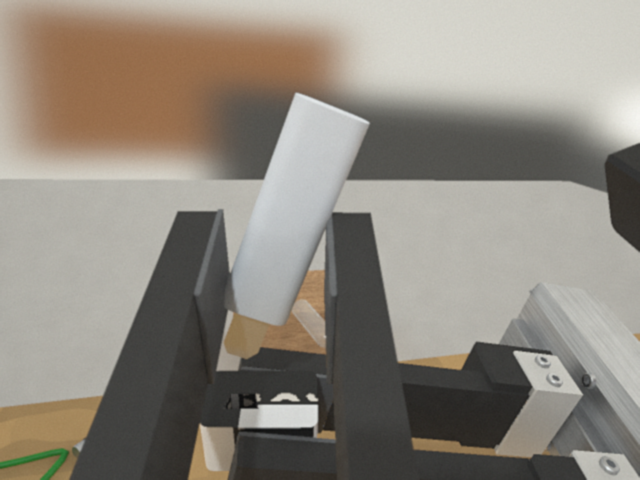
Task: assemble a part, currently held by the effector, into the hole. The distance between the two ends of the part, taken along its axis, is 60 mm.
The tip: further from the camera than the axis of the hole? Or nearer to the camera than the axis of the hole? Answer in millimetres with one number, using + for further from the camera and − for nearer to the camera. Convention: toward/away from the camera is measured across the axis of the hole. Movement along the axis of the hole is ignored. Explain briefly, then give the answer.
Tip at (237, 352), hole at (242, 400)
Gap along the axis ≈ 17.8 mm
Pushed straight in, it lands at (241, 406)
Its miss has a component of 5.1 px nearer to the camera
Scale that way ≈ 3.03 px/mm
Offset = 5.1 / 3.03 = 1.7 mm
Answer: -1.7
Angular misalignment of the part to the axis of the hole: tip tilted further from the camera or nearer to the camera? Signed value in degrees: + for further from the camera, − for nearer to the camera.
-7
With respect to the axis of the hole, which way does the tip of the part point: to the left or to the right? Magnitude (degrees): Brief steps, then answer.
Tip at (237, 352)
50 mm back along its center line: (314, 155)
If it were straight, that would be at (220, 150)
The difference has a component of 96.3 px to the right
At about 5.11 px/mm, that's 96.3 / 5.11 = 18.8 mm
Its rear end leans asin(18.8 / 50) = 22° that way, so its tip points to the left
Answer: Left, 22°
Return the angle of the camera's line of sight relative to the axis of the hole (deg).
43°
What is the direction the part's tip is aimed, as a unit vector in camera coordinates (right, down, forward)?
[-0.37, 0.88, 0.31]
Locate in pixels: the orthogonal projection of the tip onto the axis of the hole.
(237, 348)
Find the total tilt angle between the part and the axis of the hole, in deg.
23°
